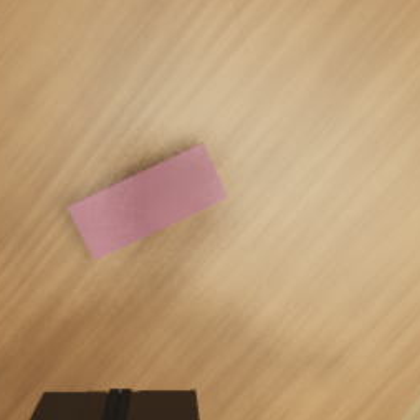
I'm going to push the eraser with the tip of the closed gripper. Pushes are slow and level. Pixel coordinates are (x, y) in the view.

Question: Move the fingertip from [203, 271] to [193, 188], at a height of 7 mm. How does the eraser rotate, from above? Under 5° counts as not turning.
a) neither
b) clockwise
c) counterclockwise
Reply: c

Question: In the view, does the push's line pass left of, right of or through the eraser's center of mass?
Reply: Right of it

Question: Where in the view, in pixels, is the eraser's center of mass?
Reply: [148, 201]

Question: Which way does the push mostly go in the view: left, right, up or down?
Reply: up
